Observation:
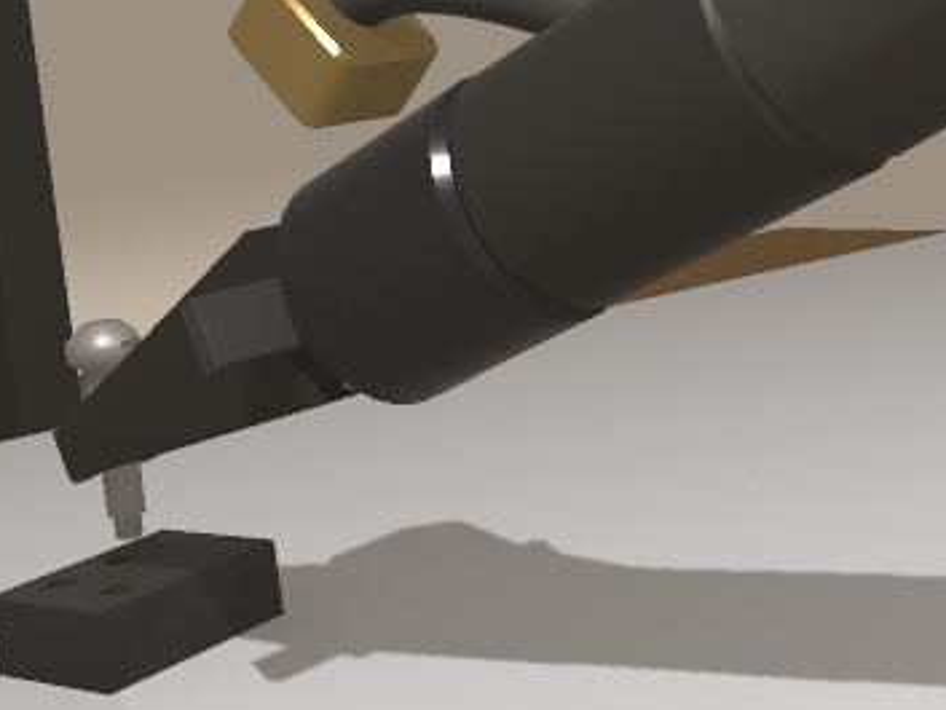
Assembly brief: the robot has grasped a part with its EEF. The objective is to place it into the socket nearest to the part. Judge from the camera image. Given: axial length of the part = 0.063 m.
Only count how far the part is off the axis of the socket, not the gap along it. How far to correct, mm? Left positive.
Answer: 4.1 mm
